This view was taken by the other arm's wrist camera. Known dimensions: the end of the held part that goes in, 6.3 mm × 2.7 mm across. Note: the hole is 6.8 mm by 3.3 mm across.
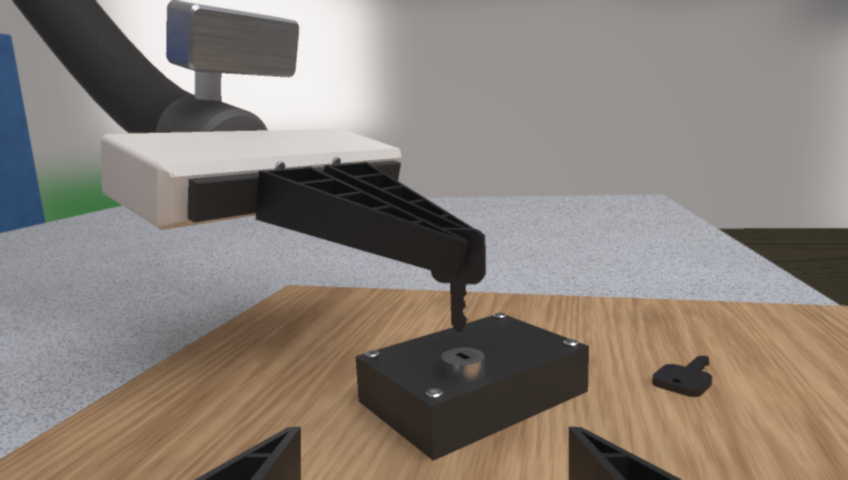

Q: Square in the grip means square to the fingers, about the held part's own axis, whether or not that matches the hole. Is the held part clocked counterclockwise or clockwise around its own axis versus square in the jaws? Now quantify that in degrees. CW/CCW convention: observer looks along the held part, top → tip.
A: Hard to tell from this view: probably between 4° clockwise and 26° counterclockwise. I'd look again from closer, or from another side.
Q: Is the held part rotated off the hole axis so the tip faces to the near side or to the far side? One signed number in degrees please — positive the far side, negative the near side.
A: -2
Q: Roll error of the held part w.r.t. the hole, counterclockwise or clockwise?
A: Counterclockwise
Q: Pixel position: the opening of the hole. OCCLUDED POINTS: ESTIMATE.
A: [462, 356]
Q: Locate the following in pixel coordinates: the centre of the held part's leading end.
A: [459, 331]
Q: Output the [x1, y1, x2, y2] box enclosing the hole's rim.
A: [454, 352, 471, 359]
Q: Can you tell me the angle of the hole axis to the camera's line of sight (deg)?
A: 66°
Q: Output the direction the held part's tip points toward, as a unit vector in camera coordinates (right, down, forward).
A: [0.04, 0.98, 0.18]
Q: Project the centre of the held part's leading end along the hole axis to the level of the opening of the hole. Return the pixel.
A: [460, 354]
